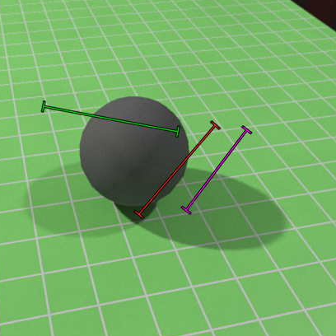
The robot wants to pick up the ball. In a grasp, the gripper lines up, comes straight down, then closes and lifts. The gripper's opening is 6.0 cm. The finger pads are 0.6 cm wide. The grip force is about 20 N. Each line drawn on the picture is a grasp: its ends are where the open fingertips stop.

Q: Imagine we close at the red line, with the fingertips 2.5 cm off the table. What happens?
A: A finger catches its edge, and pushes it aside.
